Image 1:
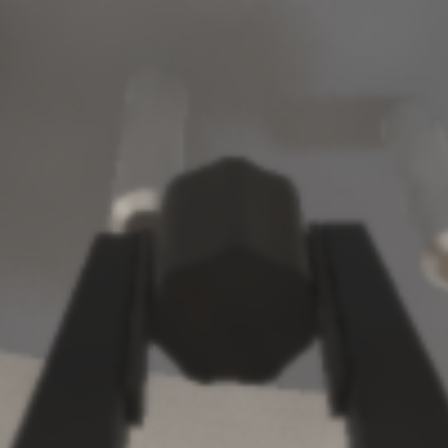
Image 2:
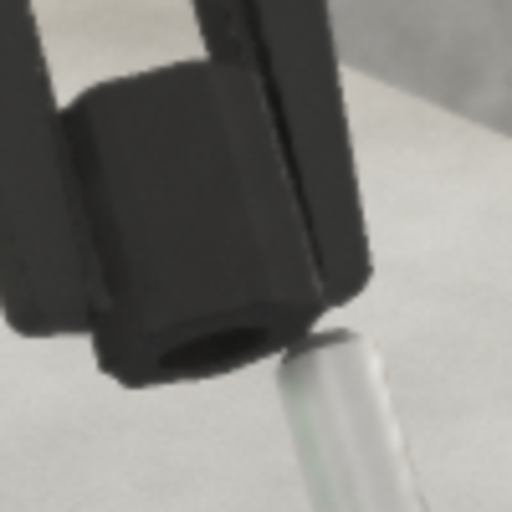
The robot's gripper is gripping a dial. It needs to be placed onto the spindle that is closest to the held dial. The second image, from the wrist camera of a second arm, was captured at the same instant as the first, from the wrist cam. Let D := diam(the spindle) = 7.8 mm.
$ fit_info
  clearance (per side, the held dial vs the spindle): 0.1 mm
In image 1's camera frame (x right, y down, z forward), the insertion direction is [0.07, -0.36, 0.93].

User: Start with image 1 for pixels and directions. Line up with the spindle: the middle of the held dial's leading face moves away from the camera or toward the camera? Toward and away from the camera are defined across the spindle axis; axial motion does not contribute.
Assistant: away
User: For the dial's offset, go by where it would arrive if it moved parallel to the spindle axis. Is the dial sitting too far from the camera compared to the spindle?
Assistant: No
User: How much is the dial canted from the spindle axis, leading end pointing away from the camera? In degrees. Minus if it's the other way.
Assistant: 0.0
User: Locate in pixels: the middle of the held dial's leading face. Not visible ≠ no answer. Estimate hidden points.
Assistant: [230, 222]
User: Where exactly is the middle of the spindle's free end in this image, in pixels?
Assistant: [145, 228]
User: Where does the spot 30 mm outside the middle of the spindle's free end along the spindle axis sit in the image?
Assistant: [131, 404]
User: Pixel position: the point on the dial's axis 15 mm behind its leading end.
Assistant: [233, 301]
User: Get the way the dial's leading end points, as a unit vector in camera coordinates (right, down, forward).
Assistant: [0.07, -0.36, 0.93]
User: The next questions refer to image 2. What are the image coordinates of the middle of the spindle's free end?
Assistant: [319, 340]
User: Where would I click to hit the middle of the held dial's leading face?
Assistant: [214, 348]
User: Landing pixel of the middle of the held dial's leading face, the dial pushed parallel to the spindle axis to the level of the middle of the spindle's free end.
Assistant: [215, 350]
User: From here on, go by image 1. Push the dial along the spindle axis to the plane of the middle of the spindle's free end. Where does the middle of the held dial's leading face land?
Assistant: [230, 221]
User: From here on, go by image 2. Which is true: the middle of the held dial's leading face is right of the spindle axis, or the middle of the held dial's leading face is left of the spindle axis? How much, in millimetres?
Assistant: left, 7.3 mm
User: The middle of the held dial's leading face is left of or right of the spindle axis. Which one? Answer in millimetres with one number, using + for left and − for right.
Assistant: 7.3
